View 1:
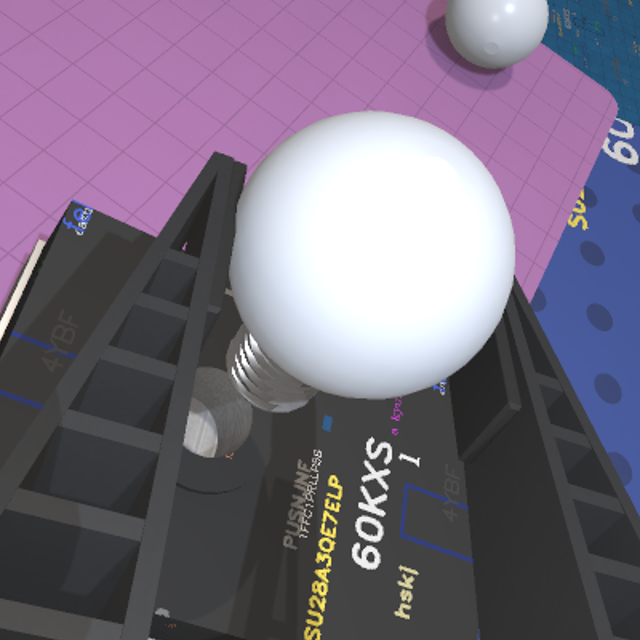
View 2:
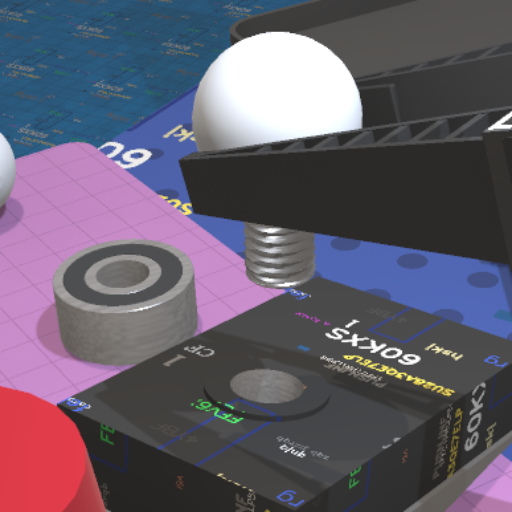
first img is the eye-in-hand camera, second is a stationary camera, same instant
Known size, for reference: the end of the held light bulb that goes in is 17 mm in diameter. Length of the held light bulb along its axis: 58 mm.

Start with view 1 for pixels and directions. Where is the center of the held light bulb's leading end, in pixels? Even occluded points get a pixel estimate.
(272, 366)
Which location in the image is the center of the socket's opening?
(210, 411)
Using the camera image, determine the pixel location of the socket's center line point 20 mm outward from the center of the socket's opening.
(255, 378)
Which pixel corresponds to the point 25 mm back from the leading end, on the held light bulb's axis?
(330, 300)
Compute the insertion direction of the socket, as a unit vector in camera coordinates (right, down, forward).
[-0.53, 0.46, 0.71]
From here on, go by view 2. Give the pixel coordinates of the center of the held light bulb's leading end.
(280, 272)
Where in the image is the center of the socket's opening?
(266, 385)
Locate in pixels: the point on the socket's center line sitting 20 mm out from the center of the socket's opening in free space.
(272, 312)
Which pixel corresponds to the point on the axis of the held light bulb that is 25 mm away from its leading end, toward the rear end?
(278, 176)
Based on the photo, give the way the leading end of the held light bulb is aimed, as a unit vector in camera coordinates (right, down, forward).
[0.06, 0.85, 0.53]
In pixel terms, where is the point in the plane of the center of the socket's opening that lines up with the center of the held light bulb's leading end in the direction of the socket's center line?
(271, 392)
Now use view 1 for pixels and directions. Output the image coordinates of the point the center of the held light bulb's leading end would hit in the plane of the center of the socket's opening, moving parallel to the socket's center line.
(197, 421)
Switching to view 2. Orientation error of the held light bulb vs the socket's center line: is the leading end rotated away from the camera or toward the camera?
Away
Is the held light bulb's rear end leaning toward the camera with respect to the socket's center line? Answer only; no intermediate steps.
Yes
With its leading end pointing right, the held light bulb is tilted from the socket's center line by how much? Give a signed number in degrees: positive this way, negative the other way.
5
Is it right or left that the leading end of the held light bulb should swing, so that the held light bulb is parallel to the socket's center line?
Left
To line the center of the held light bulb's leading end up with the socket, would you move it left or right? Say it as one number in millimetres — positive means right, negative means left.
-1
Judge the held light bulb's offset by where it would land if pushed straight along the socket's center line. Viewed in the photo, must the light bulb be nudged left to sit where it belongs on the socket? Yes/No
Yes
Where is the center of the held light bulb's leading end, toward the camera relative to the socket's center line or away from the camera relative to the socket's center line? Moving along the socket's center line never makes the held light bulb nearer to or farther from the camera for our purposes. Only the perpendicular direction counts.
Toward
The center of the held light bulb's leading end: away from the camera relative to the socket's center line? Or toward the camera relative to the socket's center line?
Toward
